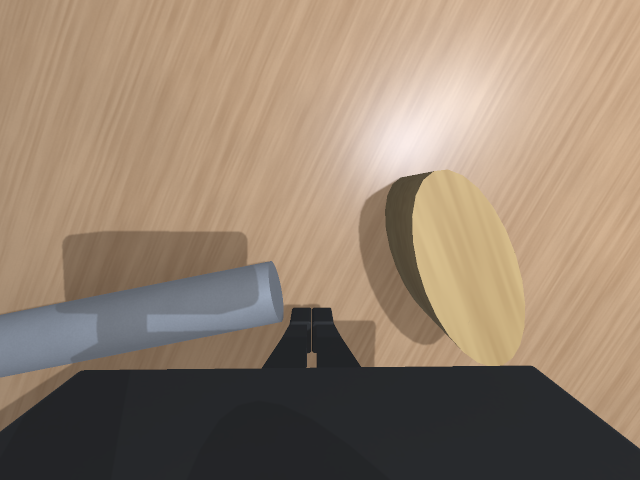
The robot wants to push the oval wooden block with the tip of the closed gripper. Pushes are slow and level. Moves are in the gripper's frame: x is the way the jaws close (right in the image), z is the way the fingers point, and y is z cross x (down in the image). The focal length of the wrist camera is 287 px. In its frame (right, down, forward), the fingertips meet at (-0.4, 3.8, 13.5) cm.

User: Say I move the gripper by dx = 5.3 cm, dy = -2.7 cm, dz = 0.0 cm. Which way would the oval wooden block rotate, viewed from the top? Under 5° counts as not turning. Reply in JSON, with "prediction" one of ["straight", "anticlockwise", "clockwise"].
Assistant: {"prediction": "straight"}
